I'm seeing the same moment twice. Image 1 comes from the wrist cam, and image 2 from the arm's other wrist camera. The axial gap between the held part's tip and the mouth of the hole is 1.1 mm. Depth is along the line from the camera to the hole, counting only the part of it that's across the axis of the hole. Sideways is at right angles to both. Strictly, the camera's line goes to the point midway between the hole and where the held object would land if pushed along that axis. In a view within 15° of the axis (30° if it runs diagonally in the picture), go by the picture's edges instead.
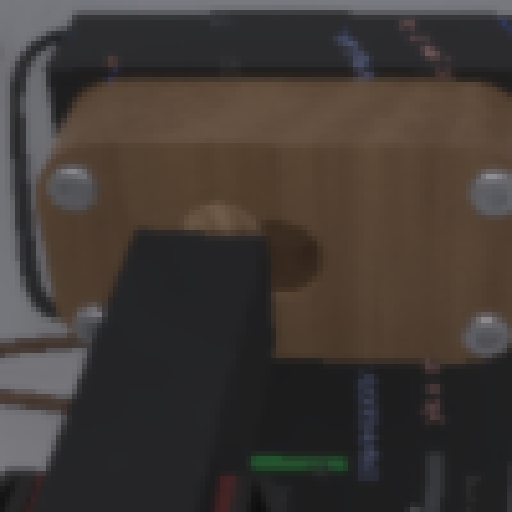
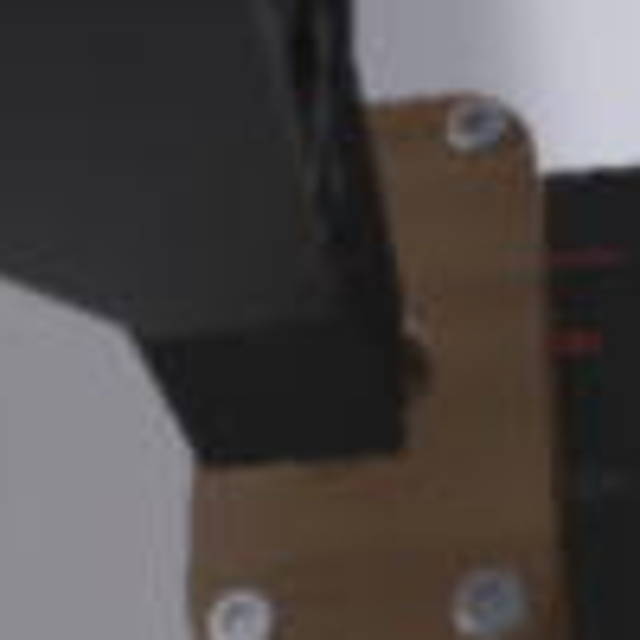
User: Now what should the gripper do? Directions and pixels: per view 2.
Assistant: Swing the held part's back end 4.1 degrees farther from the camera, pivoting on its tip. Shift the held part 6 mm right and 4 mm farther from the camera. Then slide it straight in.
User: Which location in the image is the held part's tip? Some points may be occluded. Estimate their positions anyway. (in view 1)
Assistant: [223, 235]
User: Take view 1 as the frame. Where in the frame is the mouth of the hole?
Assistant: [276, 260]
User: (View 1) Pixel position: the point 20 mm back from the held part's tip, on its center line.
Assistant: [189, 348]
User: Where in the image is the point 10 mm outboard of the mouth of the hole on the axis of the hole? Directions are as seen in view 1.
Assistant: [268, 311]
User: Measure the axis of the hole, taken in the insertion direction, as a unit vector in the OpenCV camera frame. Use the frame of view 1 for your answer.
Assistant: [0.05, -0.62, 0.78]
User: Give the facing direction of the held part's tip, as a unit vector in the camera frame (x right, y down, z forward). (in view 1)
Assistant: [0.10, -0.66, 0.74]
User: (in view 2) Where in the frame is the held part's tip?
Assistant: [321, 430]
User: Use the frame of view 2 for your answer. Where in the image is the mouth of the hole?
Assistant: [372, 370]
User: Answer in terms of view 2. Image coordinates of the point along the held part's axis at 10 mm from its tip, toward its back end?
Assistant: [302, 379]
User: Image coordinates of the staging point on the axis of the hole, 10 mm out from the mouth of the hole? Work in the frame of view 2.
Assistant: [351, 312]
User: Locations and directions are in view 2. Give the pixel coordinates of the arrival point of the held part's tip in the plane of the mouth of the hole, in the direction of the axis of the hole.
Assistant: [323, 436]
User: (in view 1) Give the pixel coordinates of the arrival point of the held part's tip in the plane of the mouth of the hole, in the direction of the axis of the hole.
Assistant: [224, 230]
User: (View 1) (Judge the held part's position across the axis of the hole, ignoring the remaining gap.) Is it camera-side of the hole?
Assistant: Yes.
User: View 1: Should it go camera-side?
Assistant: No.
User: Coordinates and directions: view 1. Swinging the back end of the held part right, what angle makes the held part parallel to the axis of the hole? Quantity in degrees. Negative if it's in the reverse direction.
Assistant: 2.5
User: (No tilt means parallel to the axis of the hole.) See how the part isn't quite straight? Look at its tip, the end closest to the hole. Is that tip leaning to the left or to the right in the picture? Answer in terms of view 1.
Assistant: Right
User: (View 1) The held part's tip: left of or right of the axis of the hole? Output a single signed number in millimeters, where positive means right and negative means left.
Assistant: -7
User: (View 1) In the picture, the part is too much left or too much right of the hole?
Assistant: Too much left
